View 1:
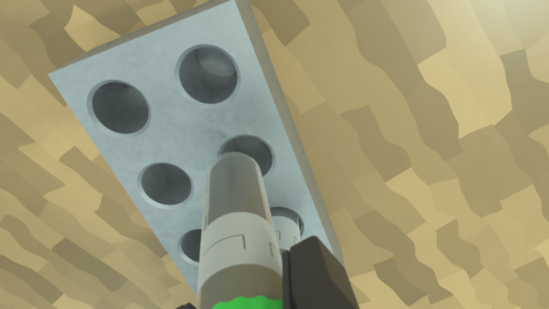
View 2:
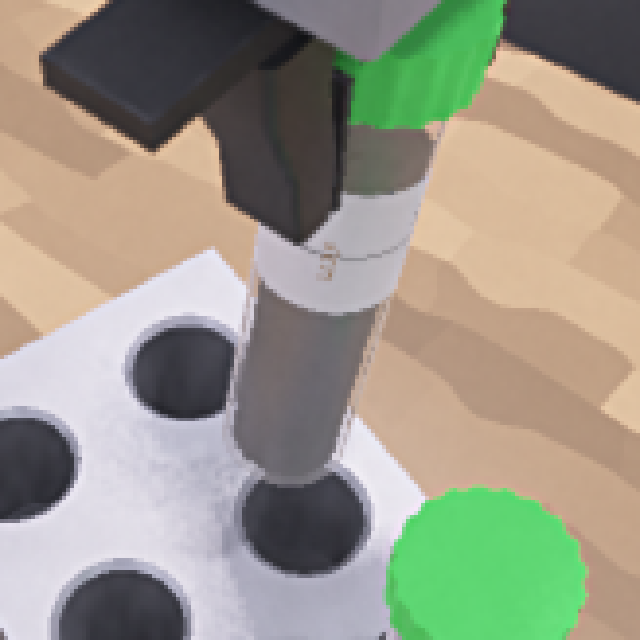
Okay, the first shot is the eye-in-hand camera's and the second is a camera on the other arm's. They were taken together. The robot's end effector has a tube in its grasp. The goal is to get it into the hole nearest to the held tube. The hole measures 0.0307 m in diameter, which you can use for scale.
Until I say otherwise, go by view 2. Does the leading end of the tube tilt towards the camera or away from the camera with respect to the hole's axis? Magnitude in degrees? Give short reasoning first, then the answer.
If it were straight, the tube would be seen about 31° from end-on
It's seen about 39° from end-on
Its tail end leans 39 - 31 = 8° away from the camera, so its leading end points towards the camera
Answer: towards, 8°
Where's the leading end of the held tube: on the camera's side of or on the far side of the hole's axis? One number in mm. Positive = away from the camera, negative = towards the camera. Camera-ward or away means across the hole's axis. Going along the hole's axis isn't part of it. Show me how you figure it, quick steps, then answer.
View 2: leading end at [283, 438], hole at [303, 513]
View 1: leading end at [233, 176], hole at [246, 161]
Let g be the gap along the axis, d the offset away from view 2's camera, and s the offset to the right in view 2
s ≈ -6.3 mm
In view 2 it looks 16.7 mm out along the axis: 0.46 g + 0.89 d + 0.02 s = 16.7
In view 1 it looks 8.8 mm out along the axis: 0.51 g - 0.85 d + 0.15 s = 8.8
Solving: g = 27.2 mm, d = 4.9 mm
Answer: +4.9
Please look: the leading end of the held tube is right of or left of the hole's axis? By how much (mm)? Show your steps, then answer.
Leading end at [283, 438], hole at [303, 513]
Gap along the axis ≈ 27.4 mm
Pushed straight in, it lands at [279, 494]
Its miss has a component of 25.1 px left
Scale that way ≈ 4.01 px/mm
Offset = 25.1 / 4.01 = 6.3 mm
Answer: left, 6.3 mm
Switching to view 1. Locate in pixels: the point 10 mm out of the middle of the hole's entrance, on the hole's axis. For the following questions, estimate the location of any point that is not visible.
[245, 170]
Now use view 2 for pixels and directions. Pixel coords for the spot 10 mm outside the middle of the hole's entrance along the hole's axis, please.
[305, 494]
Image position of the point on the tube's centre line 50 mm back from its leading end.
[320, 285]
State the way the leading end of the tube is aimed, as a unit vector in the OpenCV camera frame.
[-0.08, 0.60, 0.80]
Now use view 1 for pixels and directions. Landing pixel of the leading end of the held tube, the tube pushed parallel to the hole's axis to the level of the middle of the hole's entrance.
[238, 151]
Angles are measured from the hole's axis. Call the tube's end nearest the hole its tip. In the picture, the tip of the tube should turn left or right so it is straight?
right
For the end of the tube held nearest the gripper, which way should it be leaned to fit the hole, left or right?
left
